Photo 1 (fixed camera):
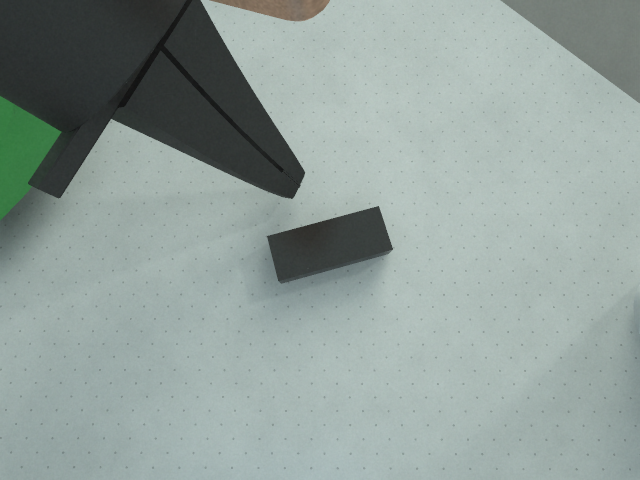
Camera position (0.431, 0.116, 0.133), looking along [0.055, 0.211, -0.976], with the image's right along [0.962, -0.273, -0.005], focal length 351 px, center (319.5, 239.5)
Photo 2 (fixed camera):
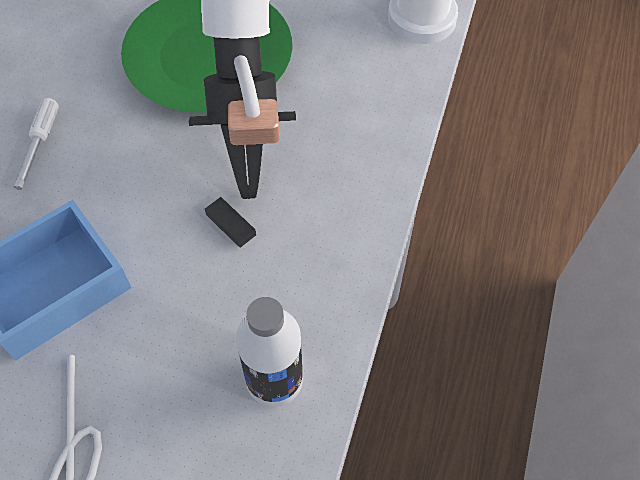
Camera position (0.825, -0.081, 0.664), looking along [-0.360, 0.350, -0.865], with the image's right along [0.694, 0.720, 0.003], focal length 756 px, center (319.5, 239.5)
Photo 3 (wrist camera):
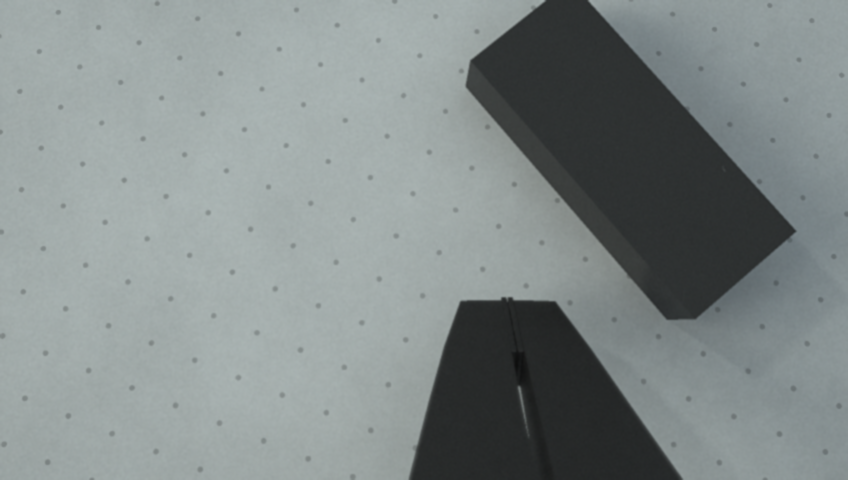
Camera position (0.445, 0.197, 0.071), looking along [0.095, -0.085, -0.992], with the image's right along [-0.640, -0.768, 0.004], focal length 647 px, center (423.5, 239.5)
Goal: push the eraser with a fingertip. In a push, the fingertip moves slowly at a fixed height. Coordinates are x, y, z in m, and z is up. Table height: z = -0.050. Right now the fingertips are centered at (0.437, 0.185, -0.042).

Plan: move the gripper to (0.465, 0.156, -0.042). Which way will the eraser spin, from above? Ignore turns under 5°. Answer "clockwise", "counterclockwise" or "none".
clockwise
